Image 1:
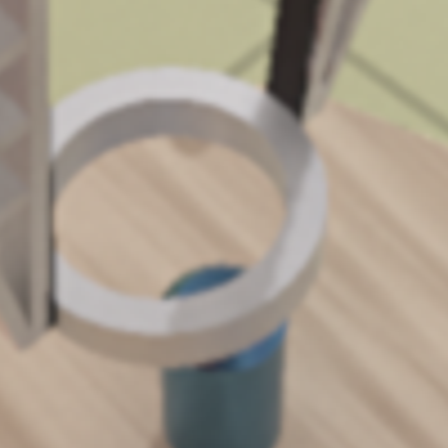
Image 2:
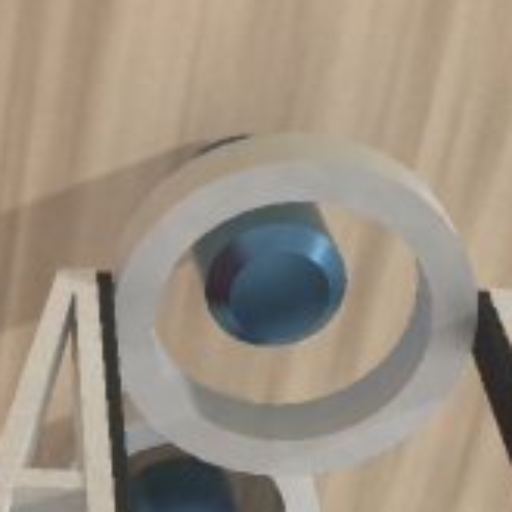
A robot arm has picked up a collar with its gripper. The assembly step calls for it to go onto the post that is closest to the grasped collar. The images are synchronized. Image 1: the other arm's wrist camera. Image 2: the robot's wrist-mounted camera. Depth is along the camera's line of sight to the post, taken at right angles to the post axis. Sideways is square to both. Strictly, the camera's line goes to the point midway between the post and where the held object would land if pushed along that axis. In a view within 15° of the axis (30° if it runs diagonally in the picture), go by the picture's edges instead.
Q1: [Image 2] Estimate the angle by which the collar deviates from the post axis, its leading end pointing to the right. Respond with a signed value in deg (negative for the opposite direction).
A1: 2
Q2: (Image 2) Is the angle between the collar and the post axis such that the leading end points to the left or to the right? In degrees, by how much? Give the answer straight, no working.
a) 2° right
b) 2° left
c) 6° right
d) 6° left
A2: a
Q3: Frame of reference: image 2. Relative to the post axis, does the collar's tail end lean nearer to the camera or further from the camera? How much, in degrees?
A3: Nearer, 1°
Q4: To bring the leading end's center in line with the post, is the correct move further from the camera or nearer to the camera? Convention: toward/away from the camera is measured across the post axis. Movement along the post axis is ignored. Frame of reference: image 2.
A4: Further
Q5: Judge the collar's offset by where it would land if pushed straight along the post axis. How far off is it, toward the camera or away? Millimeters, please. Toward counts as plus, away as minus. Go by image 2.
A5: +5.8 mm
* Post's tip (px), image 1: [222, 305]
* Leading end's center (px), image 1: [168, 233]
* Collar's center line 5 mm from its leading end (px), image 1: [165, 203]
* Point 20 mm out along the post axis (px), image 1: [222, 185]
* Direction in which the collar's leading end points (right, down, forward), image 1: [0.02, 0.48, 0.88]
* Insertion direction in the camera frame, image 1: [-0.02, 0.50, 0.86]
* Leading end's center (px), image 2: [281, 291]
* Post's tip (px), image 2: [279, 295]
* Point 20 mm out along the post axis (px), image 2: [322, 407]
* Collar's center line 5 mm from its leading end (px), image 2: [290, 317]
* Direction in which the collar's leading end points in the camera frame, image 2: [0.08, -0.44, 0.90]
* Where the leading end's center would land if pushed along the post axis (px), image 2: [263, 244]
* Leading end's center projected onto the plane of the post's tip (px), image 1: [170, 286]
